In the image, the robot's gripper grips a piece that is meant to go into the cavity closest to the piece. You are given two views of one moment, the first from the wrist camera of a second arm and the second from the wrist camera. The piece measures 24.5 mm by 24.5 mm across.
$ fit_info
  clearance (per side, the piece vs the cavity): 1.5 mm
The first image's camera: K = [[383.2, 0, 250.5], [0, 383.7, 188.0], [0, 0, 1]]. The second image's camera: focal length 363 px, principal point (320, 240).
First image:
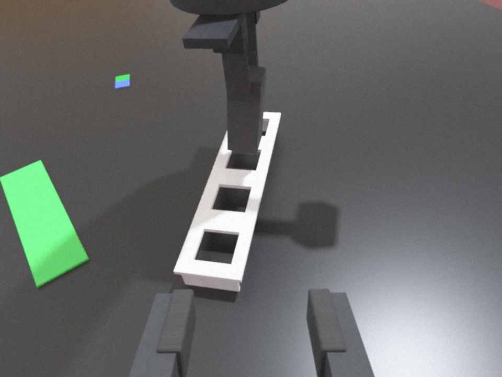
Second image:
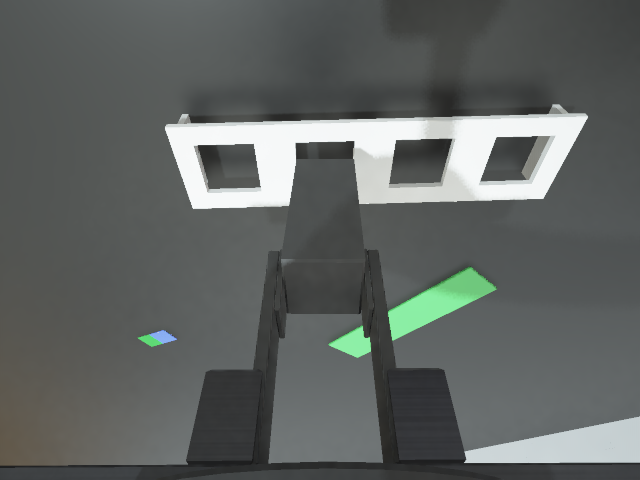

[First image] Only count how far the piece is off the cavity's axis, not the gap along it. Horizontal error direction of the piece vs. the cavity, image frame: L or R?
R
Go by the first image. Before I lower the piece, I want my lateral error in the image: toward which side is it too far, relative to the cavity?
The right.
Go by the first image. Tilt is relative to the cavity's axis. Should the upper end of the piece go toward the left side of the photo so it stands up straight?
Yes
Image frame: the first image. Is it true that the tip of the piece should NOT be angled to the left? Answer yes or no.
yes
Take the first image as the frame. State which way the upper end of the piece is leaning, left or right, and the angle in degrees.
Right, 7 degrees
